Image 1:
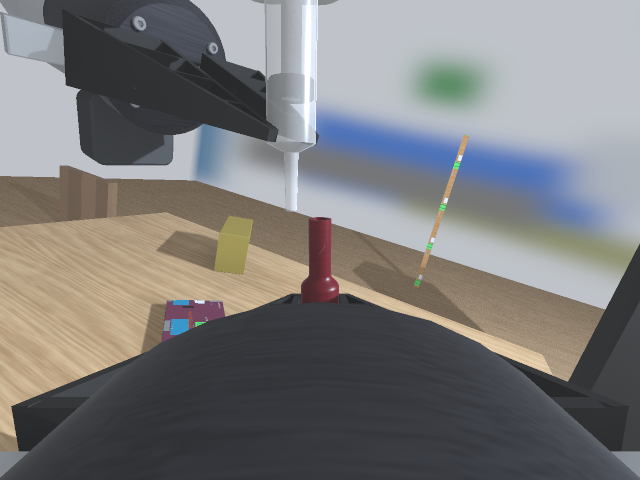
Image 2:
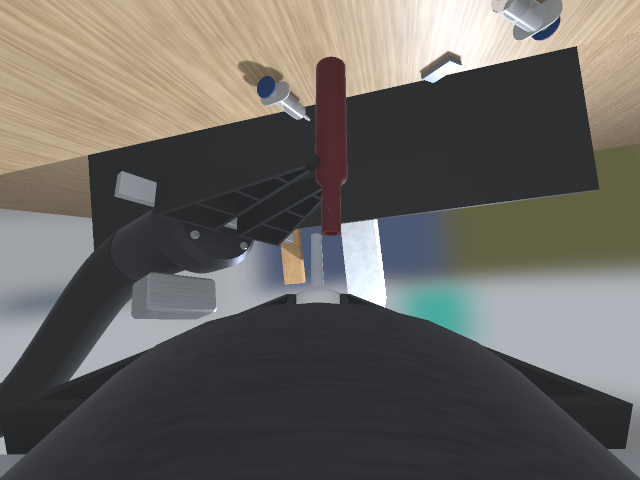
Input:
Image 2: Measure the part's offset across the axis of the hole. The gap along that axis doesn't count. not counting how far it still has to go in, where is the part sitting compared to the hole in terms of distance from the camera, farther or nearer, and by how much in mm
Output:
nearer, 8.5 mm
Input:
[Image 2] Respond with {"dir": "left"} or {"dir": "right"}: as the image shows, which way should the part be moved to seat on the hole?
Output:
{"dir": "right"}
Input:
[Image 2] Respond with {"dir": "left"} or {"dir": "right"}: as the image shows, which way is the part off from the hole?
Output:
{"dir": "left"}
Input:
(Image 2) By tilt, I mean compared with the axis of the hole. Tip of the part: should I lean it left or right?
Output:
Right.
